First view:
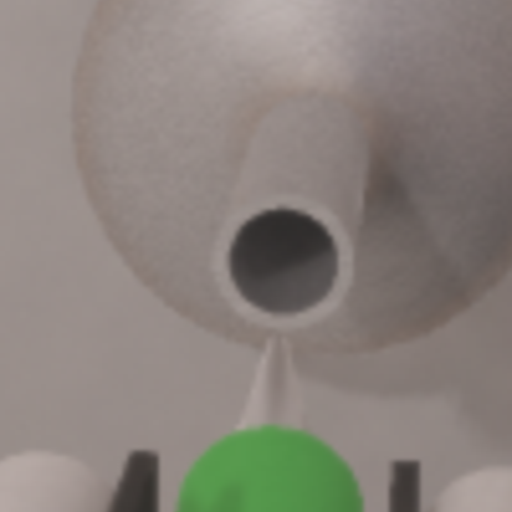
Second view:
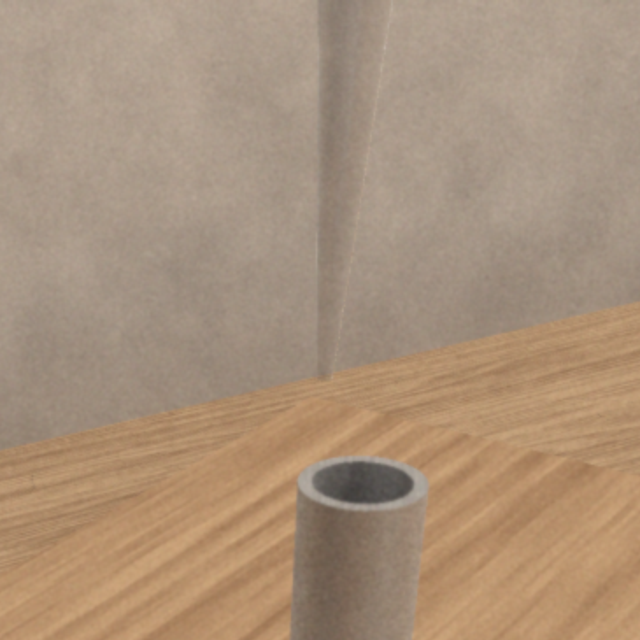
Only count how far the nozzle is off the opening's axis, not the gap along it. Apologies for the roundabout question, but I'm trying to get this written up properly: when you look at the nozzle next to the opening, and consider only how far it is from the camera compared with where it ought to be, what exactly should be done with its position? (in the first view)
Move it closer to the camera
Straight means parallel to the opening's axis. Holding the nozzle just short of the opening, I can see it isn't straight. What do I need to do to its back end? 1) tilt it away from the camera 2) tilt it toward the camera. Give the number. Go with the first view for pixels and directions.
1
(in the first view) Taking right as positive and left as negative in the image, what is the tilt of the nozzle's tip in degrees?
-3°
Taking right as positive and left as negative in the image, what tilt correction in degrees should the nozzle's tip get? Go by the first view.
3°
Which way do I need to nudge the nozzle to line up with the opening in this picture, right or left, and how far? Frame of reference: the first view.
Left, 1.1 mm
